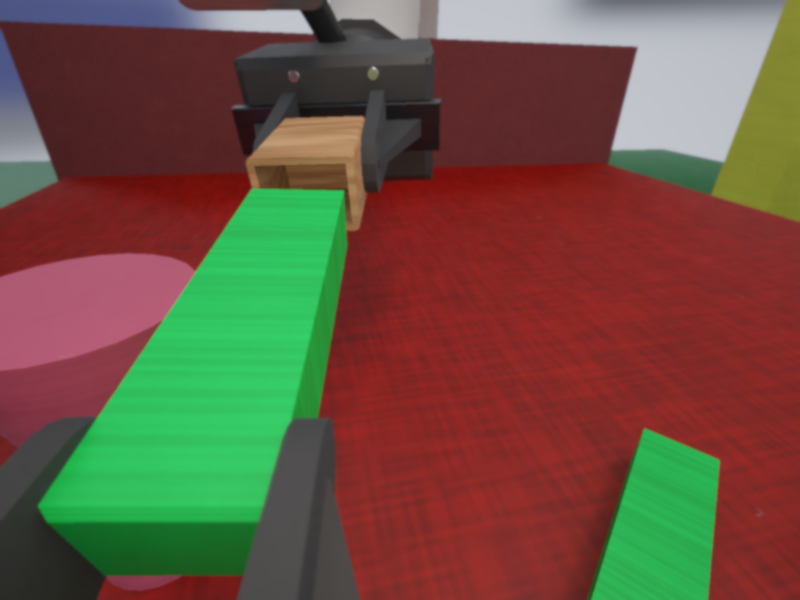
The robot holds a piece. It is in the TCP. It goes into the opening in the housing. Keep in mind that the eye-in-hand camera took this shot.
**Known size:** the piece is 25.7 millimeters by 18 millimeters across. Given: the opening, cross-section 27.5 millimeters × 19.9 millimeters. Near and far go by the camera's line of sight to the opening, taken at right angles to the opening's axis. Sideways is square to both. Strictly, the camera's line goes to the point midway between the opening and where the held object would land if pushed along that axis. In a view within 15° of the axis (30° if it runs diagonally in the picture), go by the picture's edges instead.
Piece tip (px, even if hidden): (302, 217)
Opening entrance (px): (305, 196)
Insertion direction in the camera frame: [0.02, -0.61, 0.79]
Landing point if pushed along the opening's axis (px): (308, 203)
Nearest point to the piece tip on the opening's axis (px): (298, 209)
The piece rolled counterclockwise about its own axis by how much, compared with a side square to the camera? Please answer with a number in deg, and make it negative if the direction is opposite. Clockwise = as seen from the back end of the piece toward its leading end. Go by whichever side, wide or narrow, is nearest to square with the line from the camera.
24.5
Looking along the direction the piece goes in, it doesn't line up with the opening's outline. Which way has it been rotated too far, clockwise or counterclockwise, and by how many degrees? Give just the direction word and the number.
clockwise 3.6
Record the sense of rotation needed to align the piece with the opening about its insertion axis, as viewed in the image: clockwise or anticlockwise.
anticlockwise
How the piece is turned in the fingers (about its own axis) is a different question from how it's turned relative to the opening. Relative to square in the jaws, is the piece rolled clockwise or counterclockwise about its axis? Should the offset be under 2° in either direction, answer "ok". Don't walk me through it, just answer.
ok
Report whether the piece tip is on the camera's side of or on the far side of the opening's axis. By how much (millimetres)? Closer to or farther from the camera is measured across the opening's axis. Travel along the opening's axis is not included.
Far side, 1.6 mm
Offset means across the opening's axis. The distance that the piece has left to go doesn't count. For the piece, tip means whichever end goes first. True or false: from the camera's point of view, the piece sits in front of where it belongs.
False
